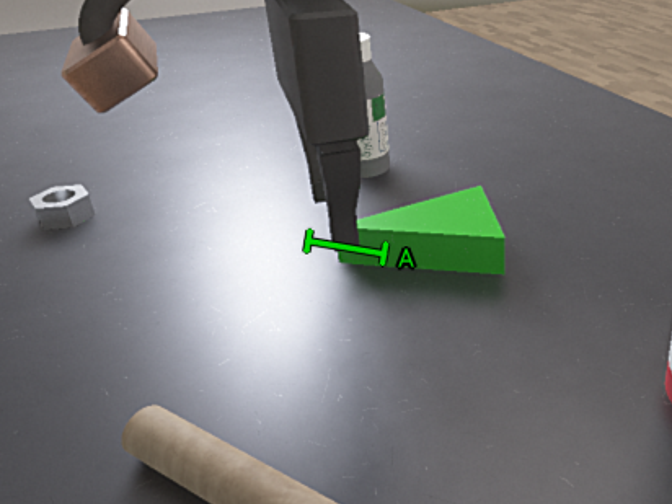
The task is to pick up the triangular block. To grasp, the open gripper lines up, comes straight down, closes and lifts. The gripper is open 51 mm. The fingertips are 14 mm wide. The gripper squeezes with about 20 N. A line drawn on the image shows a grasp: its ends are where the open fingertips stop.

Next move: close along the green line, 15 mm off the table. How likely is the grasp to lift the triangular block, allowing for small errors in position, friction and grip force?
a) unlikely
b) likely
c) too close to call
a
